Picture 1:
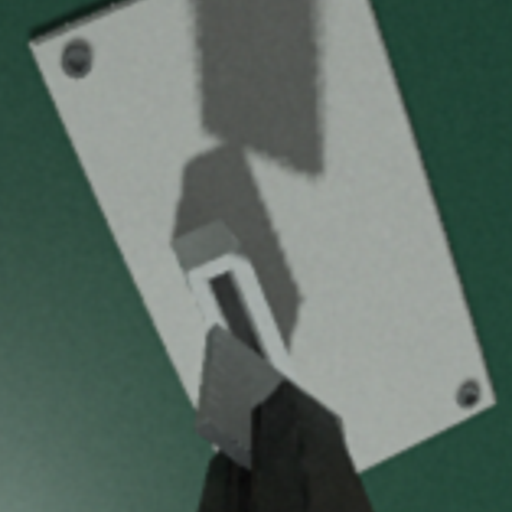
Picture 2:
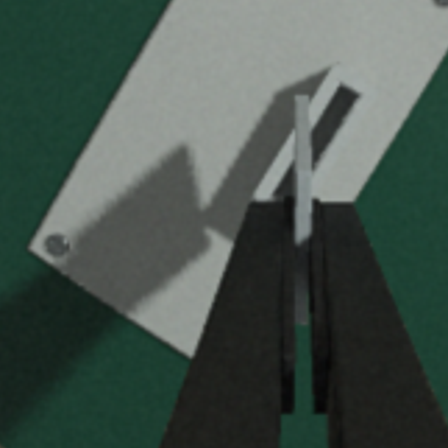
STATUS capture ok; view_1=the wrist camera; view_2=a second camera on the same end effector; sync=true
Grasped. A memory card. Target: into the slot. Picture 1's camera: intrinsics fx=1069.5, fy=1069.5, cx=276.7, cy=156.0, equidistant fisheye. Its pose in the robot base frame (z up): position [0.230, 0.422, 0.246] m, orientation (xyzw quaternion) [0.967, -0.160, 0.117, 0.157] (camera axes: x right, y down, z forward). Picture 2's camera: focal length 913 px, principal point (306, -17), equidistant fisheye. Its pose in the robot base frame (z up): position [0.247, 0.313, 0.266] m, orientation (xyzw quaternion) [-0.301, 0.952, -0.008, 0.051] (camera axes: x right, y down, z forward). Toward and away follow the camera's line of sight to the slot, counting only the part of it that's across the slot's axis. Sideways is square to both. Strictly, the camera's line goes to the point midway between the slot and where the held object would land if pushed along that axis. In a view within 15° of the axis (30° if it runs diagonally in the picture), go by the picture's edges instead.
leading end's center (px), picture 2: (299, 161)
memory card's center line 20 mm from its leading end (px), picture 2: (301, 213)
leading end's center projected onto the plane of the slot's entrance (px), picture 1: (252, 338)
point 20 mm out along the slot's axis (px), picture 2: (301, 166)

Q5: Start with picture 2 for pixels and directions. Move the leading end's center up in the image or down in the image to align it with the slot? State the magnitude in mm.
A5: 0.2 mm up
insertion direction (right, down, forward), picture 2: [0.09, 0.05, 0.99]
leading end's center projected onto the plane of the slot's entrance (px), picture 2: (306, 151)

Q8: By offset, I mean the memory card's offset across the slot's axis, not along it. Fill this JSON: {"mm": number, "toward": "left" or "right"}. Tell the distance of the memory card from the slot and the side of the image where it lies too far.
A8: {"mm": 0.9, "toward": "left"}

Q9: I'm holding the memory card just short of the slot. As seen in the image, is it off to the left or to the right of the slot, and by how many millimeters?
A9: To the left, 0.9 mm

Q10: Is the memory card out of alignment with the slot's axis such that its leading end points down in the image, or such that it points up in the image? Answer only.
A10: up
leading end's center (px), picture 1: (275, 375)
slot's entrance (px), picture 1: (250, 344)
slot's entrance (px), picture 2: (312, 150)
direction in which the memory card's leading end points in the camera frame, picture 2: [-0.01, -0.21, 0.98]

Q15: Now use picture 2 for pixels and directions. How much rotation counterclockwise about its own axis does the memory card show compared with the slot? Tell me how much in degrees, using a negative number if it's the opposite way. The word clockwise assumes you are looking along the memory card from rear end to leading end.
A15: 29

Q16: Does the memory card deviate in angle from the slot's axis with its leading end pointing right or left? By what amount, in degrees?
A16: 6° left
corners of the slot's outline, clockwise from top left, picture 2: (339, 83), (359, 95), (284, 215), (265, 202)
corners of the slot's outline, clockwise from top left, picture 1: (208, 280), (233, 269), (289, 402), (266, 413)
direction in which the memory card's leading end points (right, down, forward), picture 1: [-0.01, -0.21, 0.98]

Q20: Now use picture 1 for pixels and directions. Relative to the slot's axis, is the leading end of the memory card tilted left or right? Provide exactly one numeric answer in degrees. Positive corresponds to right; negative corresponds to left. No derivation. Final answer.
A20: 11
